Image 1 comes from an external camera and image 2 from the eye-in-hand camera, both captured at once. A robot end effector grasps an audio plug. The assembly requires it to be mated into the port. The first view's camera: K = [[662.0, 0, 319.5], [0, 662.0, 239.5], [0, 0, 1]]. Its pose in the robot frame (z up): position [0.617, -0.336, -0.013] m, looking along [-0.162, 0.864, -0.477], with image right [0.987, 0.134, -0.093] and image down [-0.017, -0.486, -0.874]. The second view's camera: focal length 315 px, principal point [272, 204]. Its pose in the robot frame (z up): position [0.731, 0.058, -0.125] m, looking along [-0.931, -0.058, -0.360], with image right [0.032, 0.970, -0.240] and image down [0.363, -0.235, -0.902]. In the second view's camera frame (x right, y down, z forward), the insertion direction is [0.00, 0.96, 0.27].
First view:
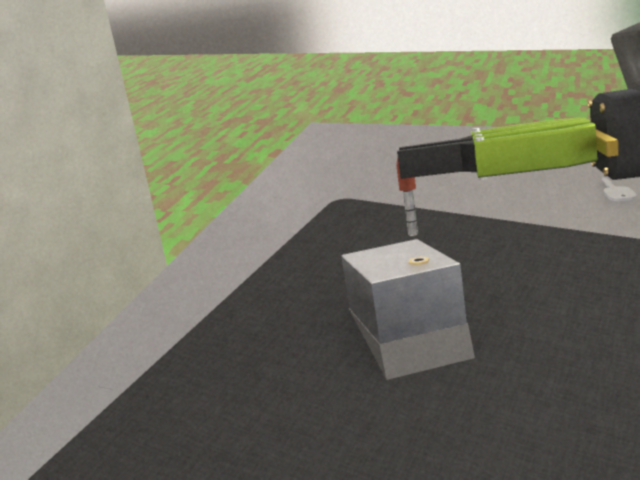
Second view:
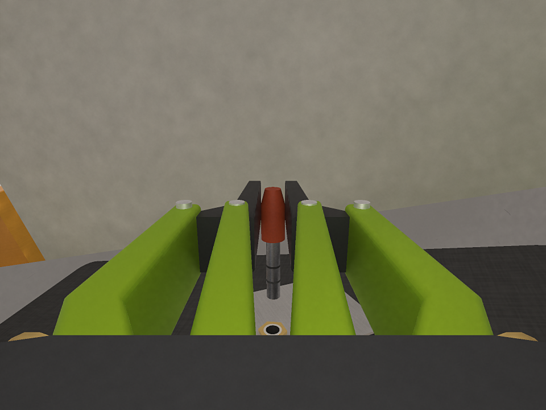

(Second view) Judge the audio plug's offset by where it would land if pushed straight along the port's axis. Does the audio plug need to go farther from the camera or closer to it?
Closer to the camera, by 1.6 mm.
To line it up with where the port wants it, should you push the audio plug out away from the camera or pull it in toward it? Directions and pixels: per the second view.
Pull in
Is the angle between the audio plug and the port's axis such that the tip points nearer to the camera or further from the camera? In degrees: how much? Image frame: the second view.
0 deg
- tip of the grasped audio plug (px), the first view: [413, 235]
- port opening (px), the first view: [418, 259]
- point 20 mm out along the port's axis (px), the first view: [415, 230]
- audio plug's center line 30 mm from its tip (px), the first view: [407, 189]
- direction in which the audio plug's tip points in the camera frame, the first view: [0.15, 0.96, 0.24]
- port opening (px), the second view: [272, 329]
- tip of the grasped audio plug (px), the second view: [273, 297]
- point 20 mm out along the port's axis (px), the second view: [272, 293]
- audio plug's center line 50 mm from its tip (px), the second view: [272, 195]
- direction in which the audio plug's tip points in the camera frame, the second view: [0.01, 0.96, 0.27]
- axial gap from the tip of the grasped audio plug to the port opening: 16.7 mm
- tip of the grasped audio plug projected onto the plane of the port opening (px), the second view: [273, 327]
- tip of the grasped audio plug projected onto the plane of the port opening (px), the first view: [416, 259]
